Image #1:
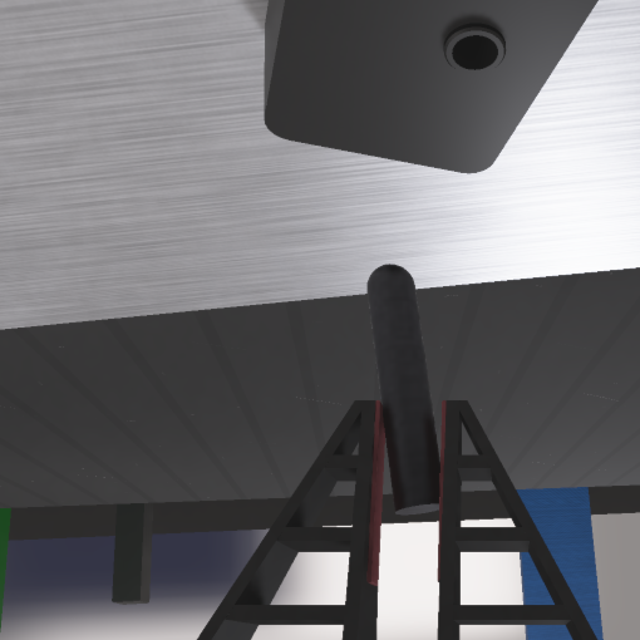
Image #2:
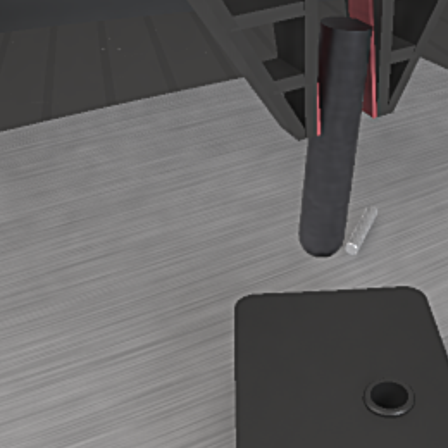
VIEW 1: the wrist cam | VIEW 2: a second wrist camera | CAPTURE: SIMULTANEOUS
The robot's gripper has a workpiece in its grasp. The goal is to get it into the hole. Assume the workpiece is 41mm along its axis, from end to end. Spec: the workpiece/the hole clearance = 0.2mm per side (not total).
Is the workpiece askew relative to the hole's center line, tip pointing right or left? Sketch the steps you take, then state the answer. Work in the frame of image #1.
Tip at (388, 267)
30 mm back along its center line: (411, 439)
If it were straight, that would be at (395, 439)
The difference has a component of 16.2 px right
At about 6.37 px/mm, that's 16.2 / 6.37 = 2.5 mm
Its back end leans asin(2.5 / 30) = 5° that way, so its tip points left
So: left
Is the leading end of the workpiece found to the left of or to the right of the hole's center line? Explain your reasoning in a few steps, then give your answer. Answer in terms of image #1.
Tip at (388, 267), hole at (475, 53)
Gap along the axis ≈ 42.9 mm
Pushed straight in, it lands at (380, 51)
Its miss has a component of 95.0 px left
Scale that way ≈ 5.51 px/mm
Offset = 95.0 / 5.51 = 17.2 mm
So: left
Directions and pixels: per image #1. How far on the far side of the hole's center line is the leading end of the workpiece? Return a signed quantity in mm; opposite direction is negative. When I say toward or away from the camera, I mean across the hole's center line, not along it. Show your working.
Image #1: tip at (388, 267), hole at (475, 53)
Image #2: tip at (319, 253), hole at (389, 395)
Let g be the gap along the axis, d the offset away from image #1's camera, and s the offset to the right in image #1
s ≈ -17.2 mm
In image #1 it looks 30.8 mm out along the axis: 0.75 g + 0.66 d + 0.05 s = 30.8
In image #2 it looks 23.2 mm out along the axis: 0.69 g - 0.59 d + 0.41 s = 23.2
Solving: g = 43.0 mm, d = -0.9 mm
So: -0.9
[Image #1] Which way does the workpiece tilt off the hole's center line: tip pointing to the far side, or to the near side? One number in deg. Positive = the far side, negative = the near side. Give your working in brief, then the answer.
If it were straight, the workpiece would be seen about 62° from end-on
It's seen about 63° from end-on
Its back end leans 63 - 62 = 1° to the far side, so its tip points to the near side
So: -1
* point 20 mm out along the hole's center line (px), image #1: (482, 148)
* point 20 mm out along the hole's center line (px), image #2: (396, 327)
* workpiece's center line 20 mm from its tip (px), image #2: (331, 151)
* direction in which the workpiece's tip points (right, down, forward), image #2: [-0.11, 0.90, 0.42]
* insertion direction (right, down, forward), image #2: [-0.03, 0.89, 0.45]
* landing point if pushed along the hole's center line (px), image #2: (316, 418)
